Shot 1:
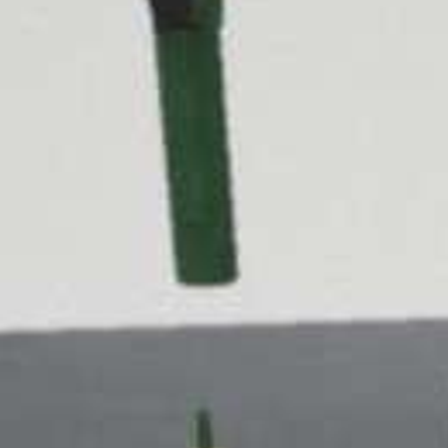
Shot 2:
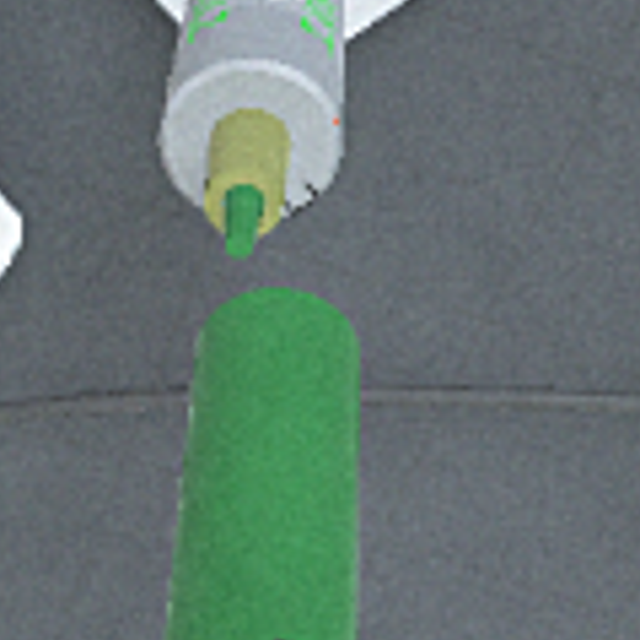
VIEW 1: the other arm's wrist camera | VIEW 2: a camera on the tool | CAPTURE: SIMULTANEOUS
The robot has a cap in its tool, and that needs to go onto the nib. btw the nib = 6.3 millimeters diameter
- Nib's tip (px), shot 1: (201, 409)
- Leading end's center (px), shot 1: (207, 281)
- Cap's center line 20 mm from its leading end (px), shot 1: (196, 148)
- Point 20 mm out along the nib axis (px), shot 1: (188, 280)
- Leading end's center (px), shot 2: (278, 352)
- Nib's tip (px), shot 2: (239, 246)
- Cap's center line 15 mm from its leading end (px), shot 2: (268, 511)
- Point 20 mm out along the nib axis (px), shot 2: (223, 395)
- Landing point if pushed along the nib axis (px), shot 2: (287, 211)
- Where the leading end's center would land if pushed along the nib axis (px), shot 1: (219, 404)
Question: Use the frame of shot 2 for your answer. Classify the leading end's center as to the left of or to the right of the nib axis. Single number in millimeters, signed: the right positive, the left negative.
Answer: 3
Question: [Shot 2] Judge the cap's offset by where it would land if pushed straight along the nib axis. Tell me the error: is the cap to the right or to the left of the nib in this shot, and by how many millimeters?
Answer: To the right, 3 millimeters
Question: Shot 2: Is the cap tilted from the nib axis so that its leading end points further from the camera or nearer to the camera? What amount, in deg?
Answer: Nearer, 6°
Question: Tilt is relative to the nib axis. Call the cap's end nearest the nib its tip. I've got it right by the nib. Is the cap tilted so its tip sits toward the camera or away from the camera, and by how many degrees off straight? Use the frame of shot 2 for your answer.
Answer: Tip toward the camera, 6°
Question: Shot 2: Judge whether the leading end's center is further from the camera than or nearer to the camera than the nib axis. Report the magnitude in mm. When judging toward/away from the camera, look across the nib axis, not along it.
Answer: Nearer, 3 mm
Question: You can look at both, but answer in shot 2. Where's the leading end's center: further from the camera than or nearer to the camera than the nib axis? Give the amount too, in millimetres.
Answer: Nearer, 3 mm
